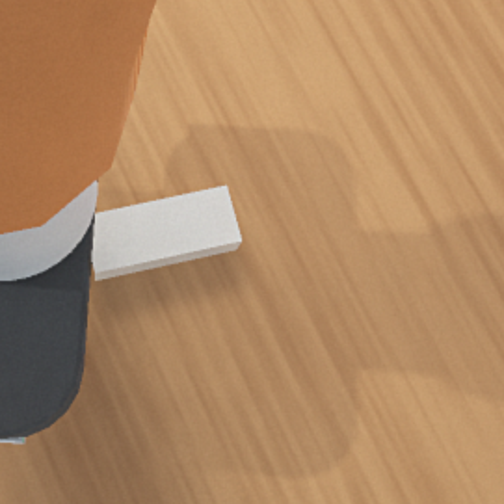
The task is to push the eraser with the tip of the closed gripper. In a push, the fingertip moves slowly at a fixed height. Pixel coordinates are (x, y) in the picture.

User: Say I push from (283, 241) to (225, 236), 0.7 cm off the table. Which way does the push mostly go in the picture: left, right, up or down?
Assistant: left

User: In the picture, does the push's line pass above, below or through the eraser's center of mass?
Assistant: Through it

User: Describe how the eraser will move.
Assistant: It slides along with almost no turn.
